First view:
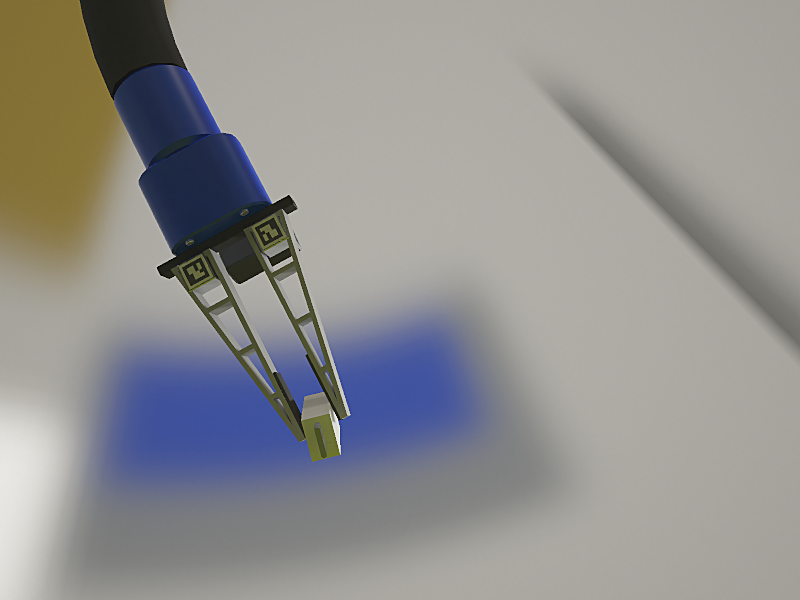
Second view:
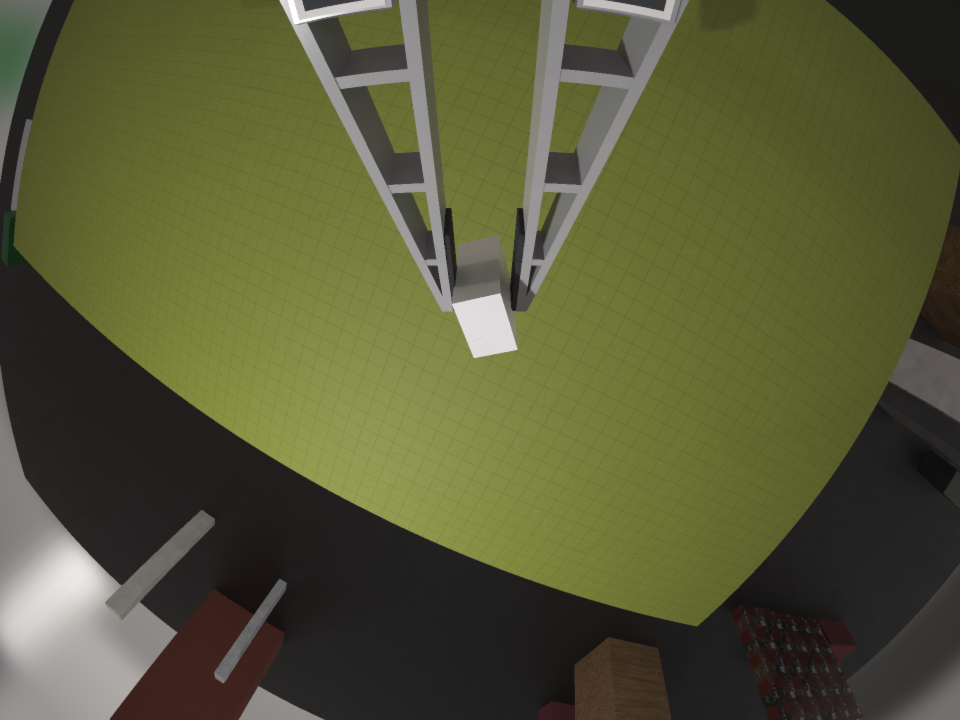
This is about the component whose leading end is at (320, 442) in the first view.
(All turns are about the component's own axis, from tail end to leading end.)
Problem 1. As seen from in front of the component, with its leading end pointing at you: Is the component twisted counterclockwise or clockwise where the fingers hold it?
clockwise
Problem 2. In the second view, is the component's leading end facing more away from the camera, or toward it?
away
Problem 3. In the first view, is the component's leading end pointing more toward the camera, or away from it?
toward
